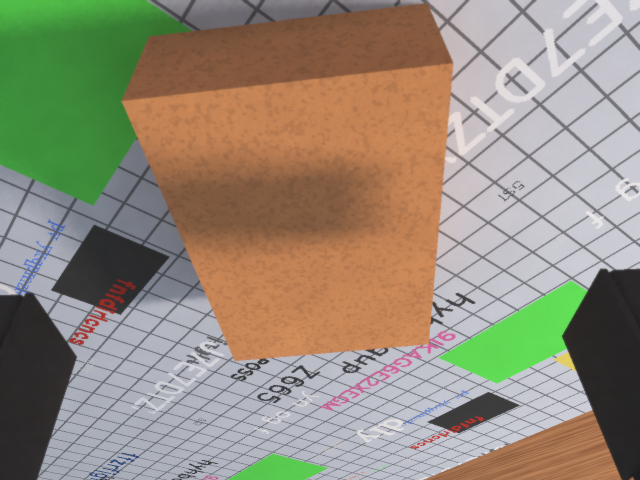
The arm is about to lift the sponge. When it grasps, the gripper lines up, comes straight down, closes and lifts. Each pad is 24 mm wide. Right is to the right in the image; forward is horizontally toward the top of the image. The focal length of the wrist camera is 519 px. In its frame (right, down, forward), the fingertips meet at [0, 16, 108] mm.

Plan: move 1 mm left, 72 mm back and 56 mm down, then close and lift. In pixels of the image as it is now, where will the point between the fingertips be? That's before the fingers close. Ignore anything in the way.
[312, 303]

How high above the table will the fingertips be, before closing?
5 mm

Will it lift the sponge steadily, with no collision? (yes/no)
yes
